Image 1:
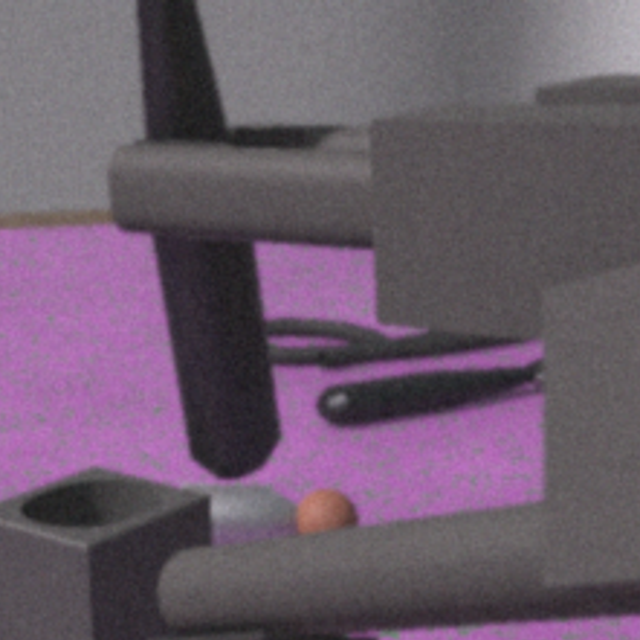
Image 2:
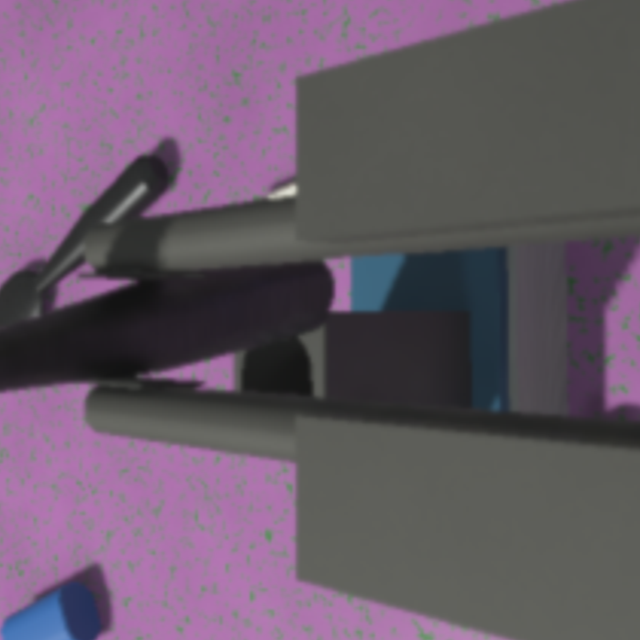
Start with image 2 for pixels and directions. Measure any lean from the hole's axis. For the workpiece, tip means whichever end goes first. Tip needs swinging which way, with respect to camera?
Away from the camera.
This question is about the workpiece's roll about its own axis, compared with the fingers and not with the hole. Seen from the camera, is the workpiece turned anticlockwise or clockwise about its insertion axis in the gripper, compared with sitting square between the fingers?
Clockwise
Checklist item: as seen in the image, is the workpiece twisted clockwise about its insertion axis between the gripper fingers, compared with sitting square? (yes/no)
Yes
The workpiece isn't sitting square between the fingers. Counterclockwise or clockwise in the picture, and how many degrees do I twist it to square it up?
Counterclockwise, 9°
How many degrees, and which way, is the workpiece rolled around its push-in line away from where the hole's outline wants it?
10° clockwise.
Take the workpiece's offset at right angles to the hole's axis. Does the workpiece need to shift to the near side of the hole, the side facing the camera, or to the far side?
far
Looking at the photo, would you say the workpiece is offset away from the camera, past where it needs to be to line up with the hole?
No
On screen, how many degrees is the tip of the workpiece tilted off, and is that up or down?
10°, up
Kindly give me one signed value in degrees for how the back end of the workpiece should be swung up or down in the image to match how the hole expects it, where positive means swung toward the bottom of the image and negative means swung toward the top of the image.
-10°
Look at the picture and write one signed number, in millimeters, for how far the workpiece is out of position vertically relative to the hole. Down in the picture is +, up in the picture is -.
-18 mm
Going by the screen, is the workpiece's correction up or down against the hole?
The correction is down on the screen.
